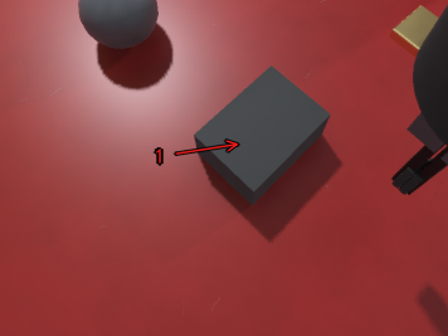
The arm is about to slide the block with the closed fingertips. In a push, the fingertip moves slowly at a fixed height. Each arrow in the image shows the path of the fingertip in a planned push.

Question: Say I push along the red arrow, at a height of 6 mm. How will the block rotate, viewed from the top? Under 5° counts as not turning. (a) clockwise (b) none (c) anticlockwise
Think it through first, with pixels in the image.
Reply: The push goes from [176, 153] to [237, 144].
In the image, it goes mostly right.
The center of mass is at [261, 134]. Projected to the push's height, it's at [261, 140].
The push's line passes through the center of mass.
Pushing right, through the center of mass, slides it with almost no turn.
Answer: b
